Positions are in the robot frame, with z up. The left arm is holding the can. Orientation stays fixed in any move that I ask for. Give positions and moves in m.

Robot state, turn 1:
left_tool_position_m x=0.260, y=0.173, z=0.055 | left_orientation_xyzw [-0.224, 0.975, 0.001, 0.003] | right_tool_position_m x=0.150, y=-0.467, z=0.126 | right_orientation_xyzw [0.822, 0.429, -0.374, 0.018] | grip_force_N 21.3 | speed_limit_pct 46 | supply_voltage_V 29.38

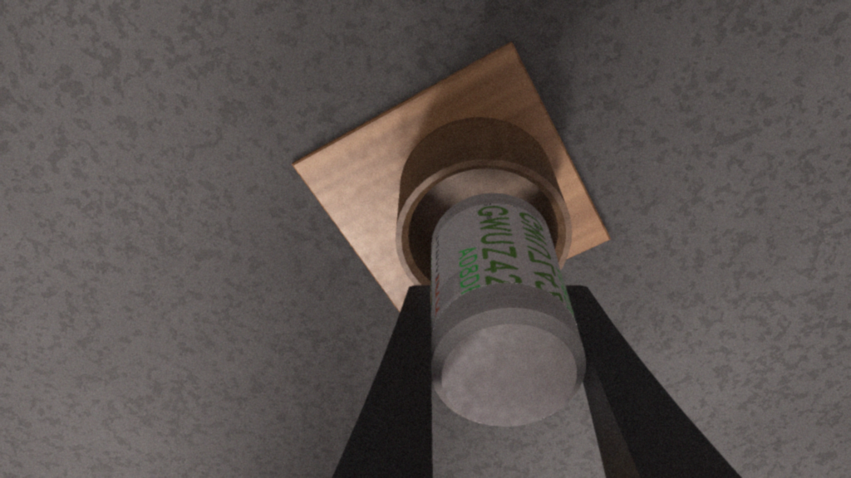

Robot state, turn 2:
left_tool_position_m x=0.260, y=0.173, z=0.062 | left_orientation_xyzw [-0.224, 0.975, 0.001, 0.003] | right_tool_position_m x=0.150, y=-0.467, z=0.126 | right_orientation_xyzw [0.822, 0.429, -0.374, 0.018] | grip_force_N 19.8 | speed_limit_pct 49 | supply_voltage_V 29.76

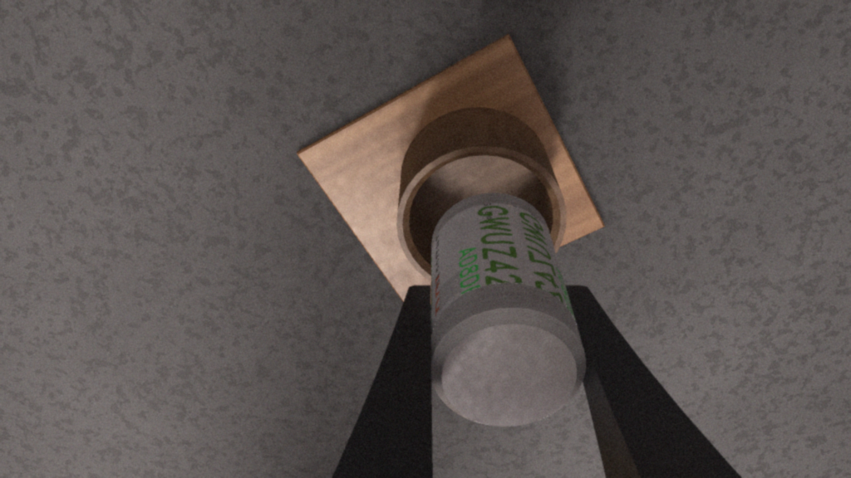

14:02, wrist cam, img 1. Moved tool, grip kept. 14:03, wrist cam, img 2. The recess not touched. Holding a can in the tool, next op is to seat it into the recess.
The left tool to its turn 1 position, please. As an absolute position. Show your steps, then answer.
Now at x=0.260, y=0.173, z=0.062
Move by x=0.000, y=0.000, z=-0.007
x: 0.260 + 0.000 = 0.260
y: 0.173 + 0.000 = 0.173
z: 0.062 - 0.007 = 0.055
Answer: x=0.260, y=0.173, z=0.055
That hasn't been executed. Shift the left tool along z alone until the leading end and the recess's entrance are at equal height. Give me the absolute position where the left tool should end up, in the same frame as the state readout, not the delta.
x=0.260, y=0.173, z=0.052
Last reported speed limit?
49%
